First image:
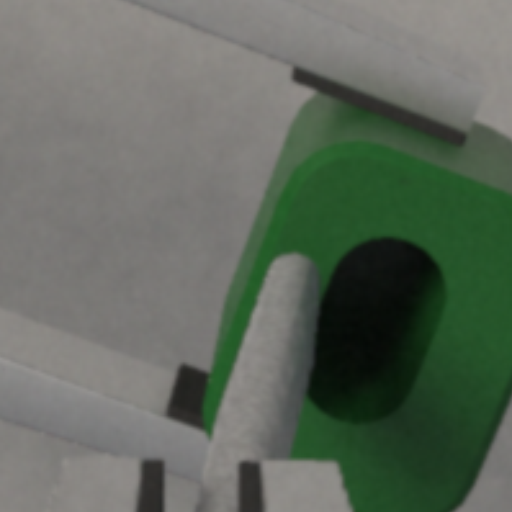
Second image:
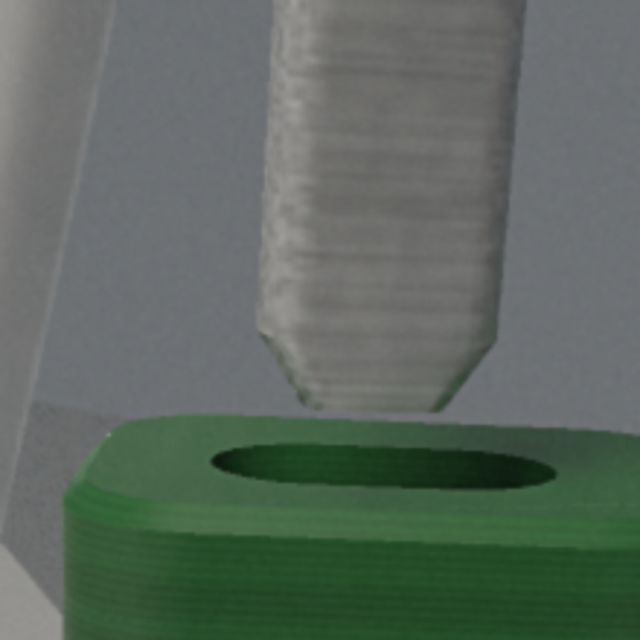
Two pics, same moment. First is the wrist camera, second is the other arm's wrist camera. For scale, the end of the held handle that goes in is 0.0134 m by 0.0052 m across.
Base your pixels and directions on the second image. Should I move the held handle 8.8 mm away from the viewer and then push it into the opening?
No. Swing the held handle's tail end 2 deg to the left and 3 deg away from the viewer, pivoting on its leading end. Roll it 16 deg clockwise, as seen from its tail end. Then make that move, and push it straight in.
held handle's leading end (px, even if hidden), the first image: (293, 308)
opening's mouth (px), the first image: (372, 331)
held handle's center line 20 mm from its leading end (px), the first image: (275, 367)
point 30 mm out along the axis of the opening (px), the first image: (375, 418)
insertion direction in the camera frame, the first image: [0.00, -0.36, 0.93]
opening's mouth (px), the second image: (384, 466)
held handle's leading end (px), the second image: (373, 406)
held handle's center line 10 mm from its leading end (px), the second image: (385, 223)
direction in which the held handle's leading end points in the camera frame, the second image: [-0.09, 0.92, 0.37]
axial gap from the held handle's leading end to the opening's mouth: 5.1 mm
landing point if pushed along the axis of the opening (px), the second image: (370, 496)
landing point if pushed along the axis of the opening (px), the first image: (294, 295)

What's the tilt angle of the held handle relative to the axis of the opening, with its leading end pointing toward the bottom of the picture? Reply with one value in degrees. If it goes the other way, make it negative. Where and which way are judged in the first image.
-1

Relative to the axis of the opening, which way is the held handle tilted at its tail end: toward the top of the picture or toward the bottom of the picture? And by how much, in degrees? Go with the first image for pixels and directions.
down, 1 deg
